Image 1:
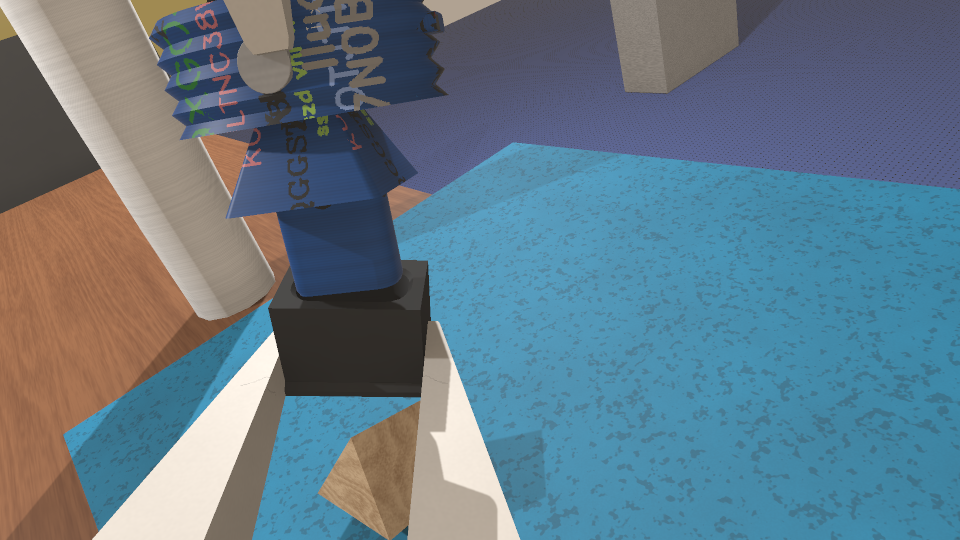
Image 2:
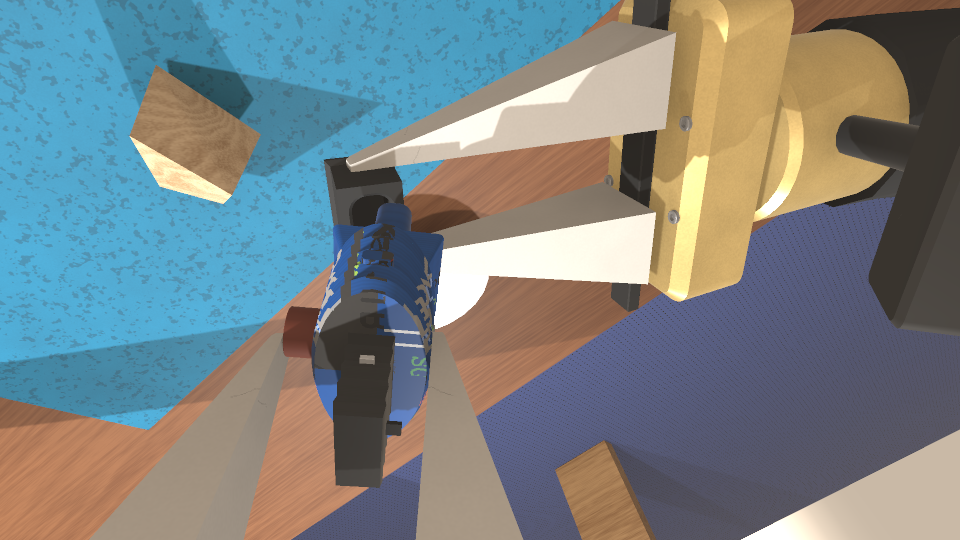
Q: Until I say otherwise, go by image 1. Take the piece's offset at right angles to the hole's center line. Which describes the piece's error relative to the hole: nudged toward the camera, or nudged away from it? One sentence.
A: It's nudged toward the camera.

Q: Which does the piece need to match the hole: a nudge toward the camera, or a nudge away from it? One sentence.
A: It needs a nudge away from the camera.

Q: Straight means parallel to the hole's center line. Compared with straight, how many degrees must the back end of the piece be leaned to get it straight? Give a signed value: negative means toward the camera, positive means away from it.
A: -18°

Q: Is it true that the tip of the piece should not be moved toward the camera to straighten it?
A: Yes

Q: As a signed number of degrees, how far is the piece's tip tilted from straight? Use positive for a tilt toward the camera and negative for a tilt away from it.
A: +18°

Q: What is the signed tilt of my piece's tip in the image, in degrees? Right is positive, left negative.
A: 5°
